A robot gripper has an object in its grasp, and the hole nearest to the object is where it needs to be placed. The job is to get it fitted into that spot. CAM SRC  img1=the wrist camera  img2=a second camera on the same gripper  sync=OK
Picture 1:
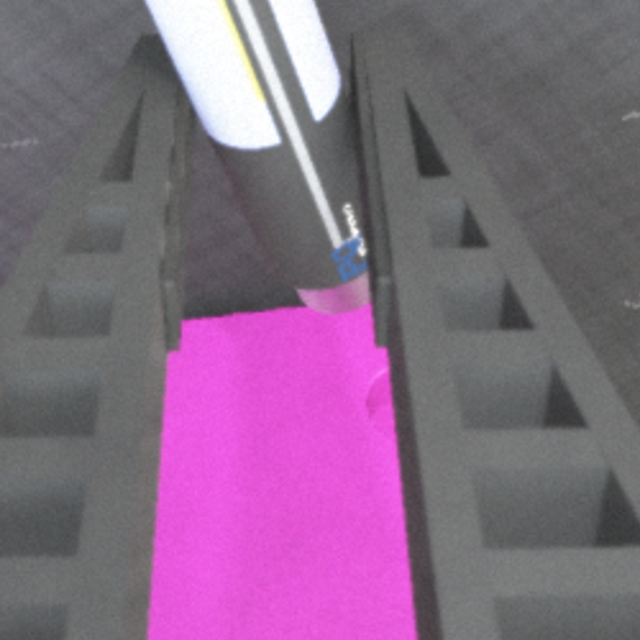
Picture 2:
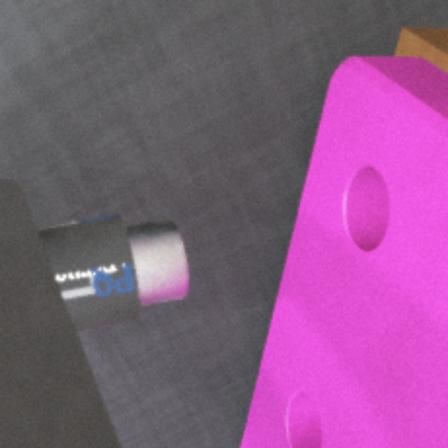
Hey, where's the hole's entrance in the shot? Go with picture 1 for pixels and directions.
[411, 400]
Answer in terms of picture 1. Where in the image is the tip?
[343, 277]
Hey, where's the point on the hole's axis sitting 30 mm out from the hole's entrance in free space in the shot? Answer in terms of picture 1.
[405, 247]
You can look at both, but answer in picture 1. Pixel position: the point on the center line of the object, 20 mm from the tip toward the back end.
[296, 161]
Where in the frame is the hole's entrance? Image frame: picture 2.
[365, 209]
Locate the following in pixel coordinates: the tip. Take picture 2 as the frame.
[177, 257]
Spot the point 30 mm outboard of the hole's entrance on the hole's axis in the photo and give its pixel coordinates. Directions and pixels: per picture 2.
[155, 211]
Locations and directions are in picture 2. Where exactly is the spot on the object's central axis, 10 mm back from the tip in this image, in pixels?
[106, 270]
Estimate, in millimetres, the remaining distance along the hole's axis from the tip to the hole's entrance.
26 mm
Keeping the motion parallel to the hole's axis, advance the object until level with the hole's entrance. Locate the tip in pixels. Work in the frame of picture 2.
[350, 254]
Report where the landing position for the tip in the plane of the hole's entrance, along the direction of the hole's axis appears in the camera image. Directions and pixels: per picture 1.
[353, 405]
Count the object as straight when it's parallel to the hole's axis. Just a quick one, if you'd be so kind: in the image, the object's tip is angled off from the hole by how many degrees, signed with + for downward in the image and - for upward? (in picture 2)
-9°
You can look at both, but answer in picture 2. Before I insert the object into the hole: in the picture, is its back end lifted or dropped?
Dropped
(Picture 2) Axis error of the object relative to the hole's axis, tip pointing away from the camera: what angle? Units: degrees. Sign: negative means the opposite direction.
-7
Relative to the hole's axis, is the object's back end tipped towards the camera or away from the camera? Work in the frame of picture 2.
away
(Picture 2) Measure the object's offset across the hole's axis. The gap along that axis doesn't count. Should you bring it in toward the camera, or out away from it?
In toward the camera
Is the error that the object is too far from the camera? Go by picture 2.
Yes
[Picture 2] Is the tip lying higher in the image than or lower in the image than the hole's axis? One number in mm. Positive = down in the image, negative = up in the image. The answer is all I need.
6
